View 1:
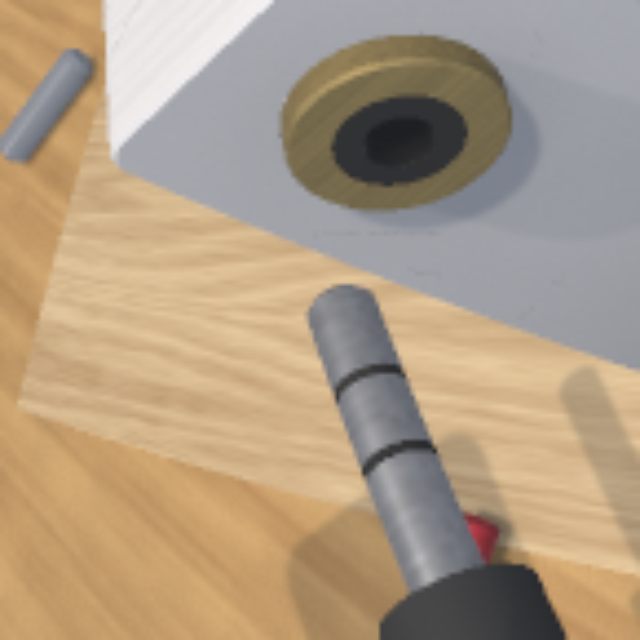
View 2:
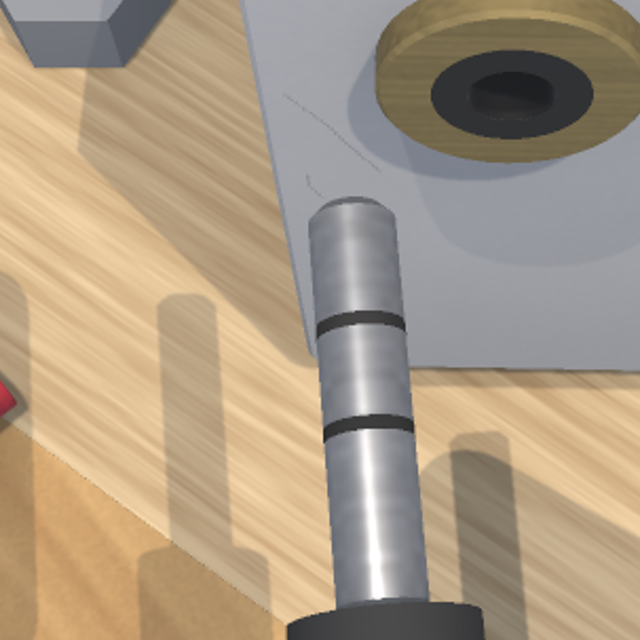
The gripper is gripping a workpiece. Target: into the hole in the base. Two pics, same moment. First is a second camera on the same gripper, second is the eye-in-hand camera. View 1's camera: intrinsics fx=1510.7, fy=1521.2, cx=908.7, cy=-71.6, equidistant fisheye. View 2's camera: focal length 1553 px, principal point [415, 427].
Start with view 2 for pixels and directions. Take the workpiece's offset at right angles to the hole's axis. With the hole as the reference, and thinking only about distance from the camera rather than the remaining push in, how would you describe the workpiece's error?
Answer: Further from the camera than the target

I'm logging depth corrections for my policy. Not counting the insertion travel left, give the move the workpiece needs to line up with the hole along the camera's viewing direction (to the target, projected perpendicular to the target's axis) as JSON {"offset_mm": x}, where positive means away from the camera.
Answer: {"offset_mm": -1.1}

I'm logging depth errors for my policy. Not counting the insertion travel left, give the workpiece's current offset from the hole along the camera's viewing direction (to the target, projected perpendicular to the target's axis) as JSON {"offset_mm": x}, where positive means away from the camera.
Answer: {"offset_mm": 1.1}

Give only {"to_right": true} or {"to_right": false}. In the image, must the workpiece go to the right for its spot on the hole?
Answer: {"to_right": true}

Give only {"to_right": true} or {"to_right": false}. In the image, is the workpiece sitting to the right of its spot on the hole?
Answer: {"to_right": false}

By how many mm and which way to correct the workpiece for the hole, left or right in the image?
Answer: 11.6 mm right

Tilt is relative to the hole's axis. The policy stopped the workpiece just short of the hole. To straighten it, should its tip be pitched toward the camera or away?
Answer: Its tip should be pitched away from the camera.

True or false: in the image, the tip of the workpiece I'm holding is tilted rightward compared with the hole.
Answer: False

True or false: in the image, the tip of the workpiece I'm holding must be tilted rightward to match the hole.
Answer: True
